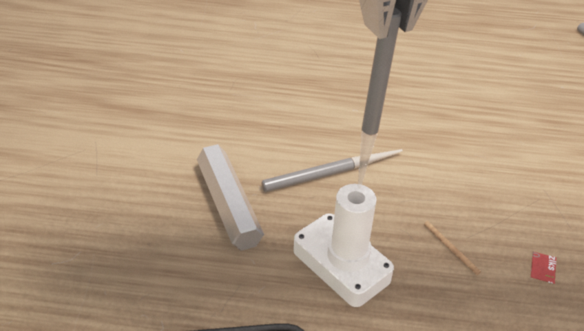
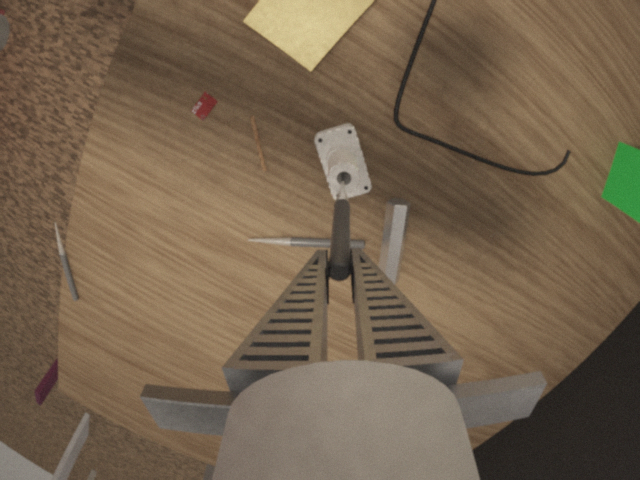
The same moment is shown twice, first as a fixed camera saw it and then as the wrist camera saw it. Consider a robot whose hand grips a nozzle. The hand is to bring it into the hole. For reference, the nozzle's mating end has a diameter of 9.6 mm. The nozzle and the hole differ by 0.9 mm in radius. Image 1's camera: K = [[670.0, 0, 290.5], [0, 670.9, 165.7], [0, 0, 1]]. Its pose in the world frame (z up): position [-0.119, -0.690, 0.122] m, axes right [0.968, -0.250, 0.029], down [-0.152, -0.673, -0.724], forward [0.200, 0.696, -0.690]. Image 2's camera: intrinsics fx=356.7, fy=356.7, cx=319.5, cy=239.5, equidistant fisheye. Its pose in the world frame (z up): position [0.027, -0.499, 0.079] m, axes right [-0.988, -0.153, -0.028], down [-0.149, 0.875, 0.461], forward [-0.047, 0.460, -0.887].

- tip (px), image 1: (359, 187)
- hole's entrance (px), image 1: (356, 197)
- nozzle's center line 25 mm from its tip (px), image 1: (364, 157)
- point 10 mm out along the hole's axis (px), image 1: (357, 186)
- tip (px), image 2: (342, 182)
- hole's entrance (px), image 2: (344, 178)
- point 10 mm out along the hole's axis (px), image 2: (344, 182)
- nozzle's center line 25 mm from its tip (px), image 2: (342, 193)
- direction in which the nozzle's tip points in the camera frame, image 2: [0.07, -0.47, 0.88]
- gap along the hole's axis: 0.83 cm
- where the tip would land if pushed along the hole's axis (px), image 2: (342, 178)
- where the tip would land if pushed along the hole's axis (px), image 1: (357, 196)
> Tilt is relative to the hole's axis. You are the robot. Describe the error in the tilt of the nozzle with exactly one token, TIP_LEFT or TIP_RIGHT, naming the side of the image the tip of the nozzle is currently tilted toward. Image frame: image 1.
TIP_LEFT
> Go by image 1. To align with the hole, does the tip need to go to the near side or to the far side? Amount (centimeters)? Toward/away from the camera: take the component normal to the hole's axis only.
0.09 cm to the near side
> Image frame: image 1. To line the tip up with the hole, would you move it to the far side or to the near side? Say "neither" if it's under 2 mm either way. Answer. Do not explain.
neither
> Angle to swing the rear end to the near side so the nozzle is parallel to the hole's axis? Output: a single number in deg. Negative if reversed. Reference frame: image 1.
2
